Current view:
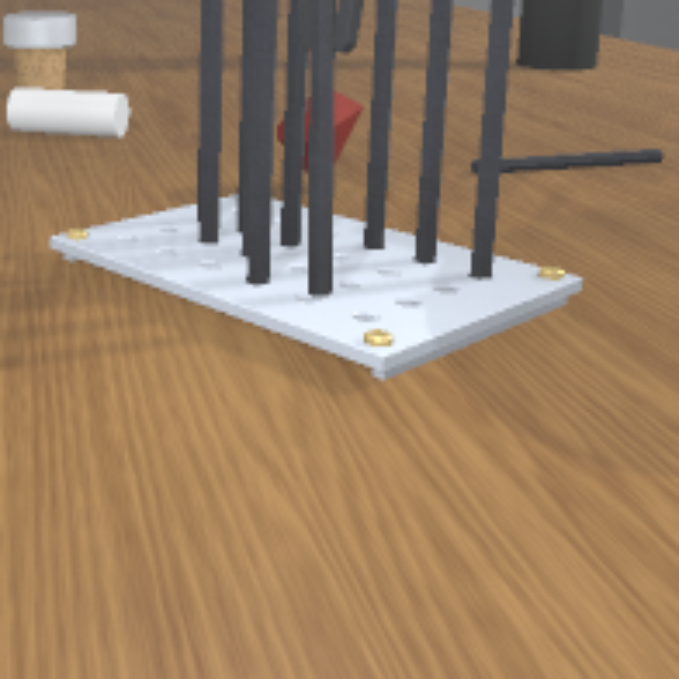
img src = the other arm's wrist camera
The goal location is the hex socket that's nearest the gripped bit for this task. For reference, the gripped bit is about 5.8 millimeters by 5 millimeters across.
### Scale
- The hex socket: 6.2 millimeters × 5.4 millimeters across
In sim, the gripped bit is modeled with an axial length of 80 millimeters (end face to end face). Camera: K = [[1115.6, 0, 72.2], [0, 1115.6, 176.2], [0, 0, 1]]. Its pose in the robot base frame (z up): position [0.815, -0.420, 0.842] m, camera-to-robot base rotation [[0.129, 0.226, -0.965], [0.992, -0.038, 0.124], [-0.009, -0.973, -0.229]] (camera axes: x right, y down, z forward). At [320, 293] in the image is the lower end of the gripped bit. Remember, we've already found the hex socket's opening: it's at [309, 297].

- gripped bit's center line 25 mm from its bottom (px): [321, 192]
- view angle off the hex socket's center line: 71 degrees
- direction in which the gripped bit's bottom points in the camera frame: [0.04, 0.98, 0.22]
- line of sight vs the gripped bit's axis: 71 degrees
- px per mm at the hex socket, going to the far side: 1.4
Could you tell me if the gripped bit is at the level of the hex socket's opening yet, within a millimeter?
yes
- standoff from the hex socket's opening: 0.2 mm
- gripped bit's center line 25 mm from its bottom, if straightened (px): [324, 192]
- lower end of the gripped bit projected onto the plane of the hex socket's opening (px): [320, 294]
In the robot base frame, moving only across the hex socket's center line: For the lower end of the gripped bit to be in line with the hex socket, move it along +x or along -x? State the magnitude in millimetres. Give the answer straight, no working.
+x, 1.7 mm
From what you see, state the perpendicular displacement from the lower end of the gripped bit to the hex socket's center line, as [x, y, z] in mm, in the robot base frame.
[1.7, -3.3, 0.0]
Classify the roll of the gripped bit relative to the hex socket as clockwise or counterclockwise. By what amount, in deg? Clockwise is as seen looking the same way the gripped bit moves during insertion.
Hard to tell from this view: somewhere between 37 degrees clockwise and 28 degrees counterclockwise. A closer look or another angle would help.
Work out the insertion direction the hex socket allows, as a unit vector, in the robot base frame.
[0.00, 0.00, -1.00]
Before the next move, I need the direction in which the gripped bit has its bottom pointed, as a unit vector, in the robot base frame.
[0.02, 0.03, -1.00]
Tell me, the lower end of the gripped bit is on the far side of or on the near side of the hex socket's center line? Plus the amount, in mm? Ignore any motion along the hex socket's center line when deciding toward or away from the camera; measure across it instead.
Hard to tell from this view: probably between 0.0 mm and 11.0 mm to the far side. A closer look or another angle would help.
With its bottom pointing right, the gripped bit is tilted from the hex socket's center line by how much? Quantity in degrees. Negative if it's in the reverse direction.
2
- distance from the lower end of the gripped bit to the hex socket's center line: 3.7 mm
